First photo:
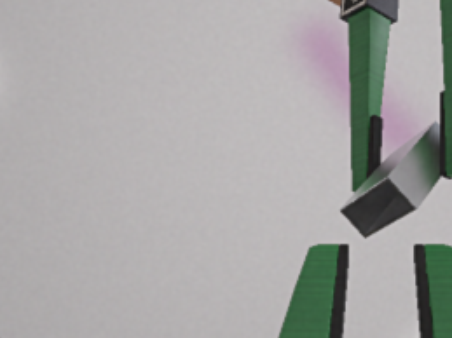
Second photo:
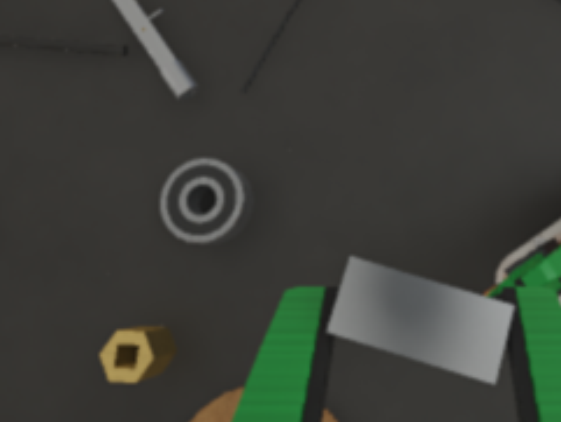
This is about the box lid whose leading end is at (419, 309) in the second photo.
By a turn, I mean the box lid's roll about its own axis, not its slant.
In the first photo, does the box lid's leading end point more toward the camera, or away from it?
Toward
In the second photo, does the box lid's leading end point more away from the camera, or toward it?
Away
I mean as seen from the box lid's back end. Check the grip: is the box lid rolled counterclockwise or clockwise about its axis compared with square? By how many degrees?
16° clockwise
